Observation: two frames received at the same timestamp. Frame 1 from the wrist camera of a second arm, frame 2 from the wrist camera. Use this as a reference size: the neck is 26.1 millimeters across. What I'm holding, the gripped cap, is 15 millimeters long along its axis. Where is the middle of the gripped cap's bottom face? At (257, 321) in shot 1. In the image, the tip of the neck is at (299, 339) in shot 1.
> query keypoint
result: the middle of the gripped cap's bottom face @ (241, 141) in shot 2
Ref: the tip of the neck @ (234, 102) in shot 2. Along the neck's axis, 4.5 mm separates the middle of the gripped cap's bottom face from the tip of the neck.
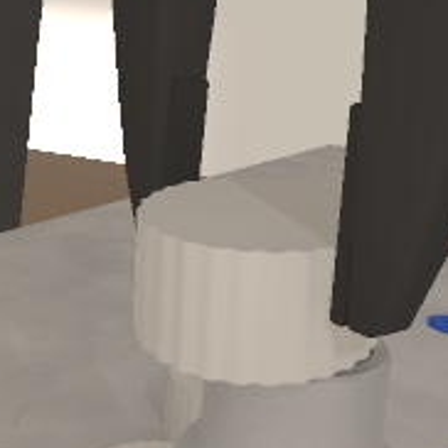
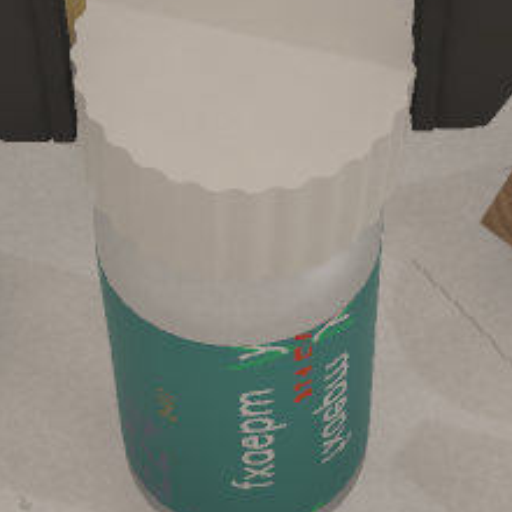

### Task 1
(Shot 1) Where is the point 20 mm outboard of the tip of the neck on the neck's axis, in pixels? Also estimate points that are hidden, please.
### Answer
(313, 200)
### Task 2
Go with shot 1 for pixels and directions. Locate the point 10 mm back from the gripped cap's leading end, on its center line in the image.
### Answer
(260, 248)
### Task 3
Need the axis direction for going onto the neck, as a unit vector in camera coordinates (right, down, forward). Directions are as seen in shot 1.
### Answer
[-0.10, 1.00, -0.01]
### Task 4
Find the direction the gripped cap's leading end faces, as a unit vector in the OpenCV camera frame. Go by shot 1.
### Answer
[-0.05, 1.00, 0.09]
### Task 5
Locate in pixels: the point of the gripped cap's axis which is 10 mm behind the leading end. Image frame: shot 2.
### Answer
(243, 82)
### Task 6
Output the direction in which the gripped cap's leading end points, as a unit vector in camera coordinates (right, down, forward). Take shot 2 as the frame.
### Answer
[-0.03, 0.61, 0.79]
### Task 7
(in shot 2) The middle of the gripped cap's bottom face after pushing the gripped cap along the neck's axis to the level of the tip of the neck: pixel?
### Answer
(242, 170)
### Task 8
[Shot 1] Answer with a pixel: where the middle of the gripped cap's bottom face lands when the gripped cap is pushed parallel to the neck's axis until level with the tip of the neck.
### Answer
(254, 354)
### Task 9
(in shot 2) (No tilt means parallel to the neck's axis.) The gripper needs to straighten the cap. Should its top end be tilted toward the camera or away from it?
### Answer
away
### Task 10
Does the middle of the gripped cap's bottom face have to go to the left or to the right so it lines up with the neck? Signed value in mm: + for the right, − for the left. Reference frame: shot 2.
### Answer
-1
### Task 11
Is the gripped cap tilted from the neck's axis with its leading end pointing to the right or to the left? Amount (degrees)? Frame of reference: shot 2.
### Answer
2° left
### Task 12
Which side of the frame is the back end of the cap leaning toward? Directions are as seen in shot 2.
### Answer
Right
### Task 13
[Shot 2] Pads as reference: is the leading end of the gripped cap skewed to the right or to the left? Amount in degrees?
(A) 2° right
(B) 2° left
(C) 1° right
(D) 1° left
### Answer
B
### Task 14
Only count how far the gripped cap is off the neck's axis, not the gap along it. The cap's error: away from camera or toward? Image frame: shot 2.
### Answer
Toward the camera.
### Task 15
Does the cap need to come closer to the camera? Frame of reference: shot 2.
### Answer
No.
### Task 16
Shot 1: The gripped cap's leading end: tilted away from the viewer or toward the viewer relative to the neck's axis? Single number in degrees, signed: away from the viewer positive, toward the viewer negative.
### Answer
+6
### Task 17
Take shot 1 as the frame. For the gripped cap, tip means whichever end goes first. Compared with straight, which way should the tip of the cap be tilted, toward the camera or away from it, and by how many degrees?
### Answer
Toward the camera, 6°
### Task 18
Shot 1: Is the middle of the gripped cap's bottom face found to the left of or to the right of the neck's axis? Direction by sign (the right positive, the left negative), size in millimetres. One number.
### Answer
-6
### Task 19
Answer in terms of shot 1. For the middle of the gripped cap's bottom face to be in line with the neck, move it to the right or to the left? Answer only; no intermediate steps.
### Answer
right
